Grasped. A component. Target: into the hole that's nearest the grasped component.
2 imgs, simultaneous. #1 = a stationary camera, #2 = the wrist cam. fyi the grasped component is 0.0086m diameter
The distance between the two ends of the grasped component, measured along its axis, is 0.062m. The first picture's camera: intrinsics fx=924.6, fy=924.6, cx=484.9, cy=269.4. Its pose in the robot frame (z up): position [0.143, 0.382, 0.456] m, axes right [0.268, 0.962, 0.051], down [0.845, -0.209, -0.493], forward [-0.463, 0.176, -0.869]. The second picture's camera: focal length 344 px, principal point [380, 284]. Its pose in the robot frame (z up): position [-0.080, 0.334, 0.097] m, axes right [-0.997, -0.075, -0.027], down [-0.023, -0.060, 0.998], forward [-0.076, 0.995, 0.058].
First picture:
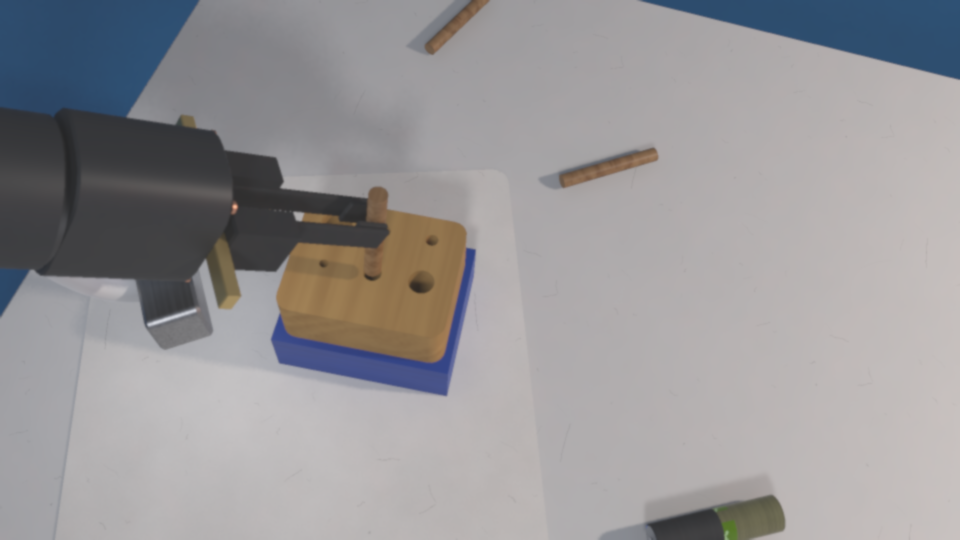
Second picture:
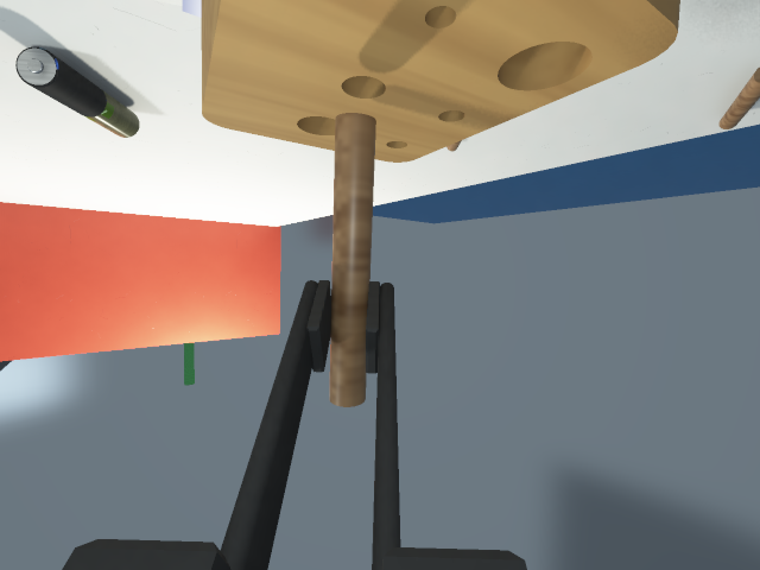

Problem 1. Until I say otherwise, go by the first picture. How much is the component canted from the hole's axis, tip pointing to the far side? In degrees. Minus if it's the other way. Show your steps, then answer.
If it were straight, the component would be seen about 30° from end-on
It's seen about 30° from end-on
Its rear end leans 30 - 30 = 0°
Answer: 0
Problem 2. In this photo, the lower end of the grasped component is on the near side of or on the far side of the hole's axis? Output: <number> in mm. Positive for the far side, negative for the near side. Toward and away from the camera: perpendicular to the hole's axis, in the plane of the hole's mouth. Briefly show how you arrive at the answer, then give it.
The first picture: tip at [372, 268], hole at [372, 272]
The second picture: tip at [355, 119], hole at [363, 88]
Let g be the gap along the axis, d the offset away from the first picture's camera, and s the offset to the right in the first picture
s ≈ 0.2 mm
In the first picture it looks 1.9 mm out along the axis: 0.49 g + 0.87 d = 1.9
In the second picture it looks 5.9 mm out along the axis: 0.9 g + 0.06 d + 0.44 s = 5.9
Solving: g = 6.6 mm, d = -1.5 mm
Answer: -1.5
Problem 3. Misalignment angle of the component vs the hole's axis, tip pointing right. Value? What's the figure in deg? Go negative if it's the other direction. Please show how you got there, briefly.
Tip at [372, 268]
50 mm back along its center line: [377, 210]
If it were straight, that would be at [366, 211]
The difference has a component of 10.8 px right
At about 2.31 px/mm, that's 10.8 / 2.31 = 4.7 mm
Its rear end leans asin(4.7 / 50) = 5° that way, so its tip points left
Answer: -5
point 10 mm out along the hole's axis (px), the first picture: [371, 262]
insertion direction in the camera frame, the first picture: [-0.05, 0.49, 0.87]
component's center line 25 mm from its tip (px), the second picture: [352, 239]
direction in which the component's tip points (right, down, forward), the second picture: [0.04, -0.99, -0.15]
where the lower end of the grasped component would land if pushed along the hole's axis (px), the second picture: [356, 87]
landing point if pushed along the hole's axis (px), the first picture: [373, 275]
